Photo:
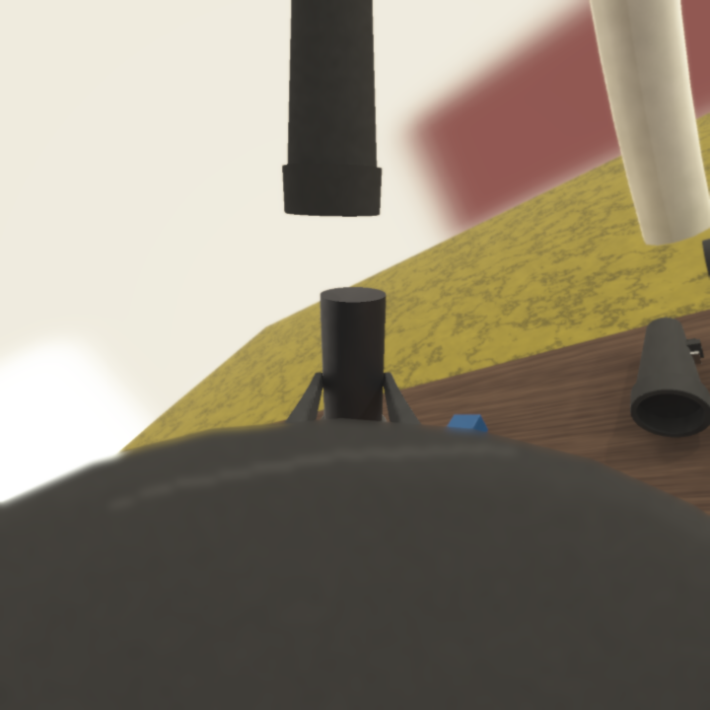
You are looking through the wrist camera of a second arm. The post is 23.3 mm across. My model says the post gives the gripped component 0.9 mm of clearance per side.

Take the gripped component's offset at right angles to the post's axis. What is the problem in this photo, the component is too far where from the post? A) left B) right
A
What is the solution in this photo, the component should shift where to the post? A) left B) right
B
